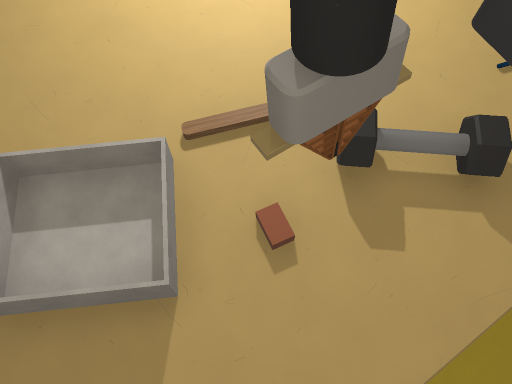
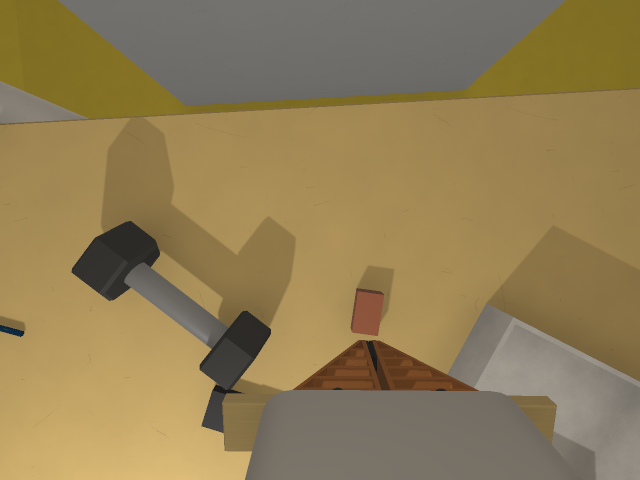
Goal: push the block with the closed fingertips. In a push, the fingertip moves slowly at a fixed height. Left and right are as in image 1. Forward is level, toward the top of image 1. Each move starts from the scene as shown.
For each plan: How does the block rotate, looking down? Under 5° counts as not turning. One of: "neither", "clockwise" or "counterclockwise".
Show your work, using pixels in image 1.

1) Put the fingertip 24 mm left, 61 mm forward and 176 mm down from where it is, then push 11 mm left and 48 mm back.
Center of mass: [275, 226]
Path: [284, 182] to [275, 223]
The line of the push goes through the center of mass.
The fingertip meets that side 31° from head-on, so it slides along it, and the force ends up right of the center of mass.
That turns it counterclockwise.
Answer: counterclockwise

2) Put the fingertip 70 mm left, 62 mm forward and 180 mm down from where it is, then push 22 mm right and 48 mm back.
Center of mass: [275, 226]
Path: [242, 184] to [262, 224]
Looking along the push, its line passes 11 mm right of the center of mass.
Pushing on the right turns it counterclockwise.
Answer: counterclockwise

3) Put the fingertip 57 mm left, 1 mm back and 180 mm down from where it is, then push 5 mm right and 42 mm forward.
Center of mass: [275, 226]
Path: [254, 238] to [258, 201]
Looking along the push, its line passes 20 mm left of the center of mass.
Pushing on the left turns it clockwise.
Answer: clockwise

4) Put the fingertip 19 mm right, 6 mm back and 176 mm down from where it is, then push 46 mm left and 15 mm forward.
Center of mass: [275, 226]
Path: [327, 240] to [282, 227]
The line of the push goes through the center of mass.
The fingertip meets that side 43° from head-on, so it slides along it, and the force ends up left of the center of mass.
That turns it clockwise.
Answer: clockwise

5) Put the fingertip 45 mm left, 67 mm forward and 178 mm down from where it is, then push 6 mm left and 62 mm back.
Center of mass: [275, 226]
Path: [265, 179] to [259, 231]
Looking along the push, its line passes 15 mm right of the center of mass.
Pushing on the right turns it counterclockwise.
Answer: counterclockwise
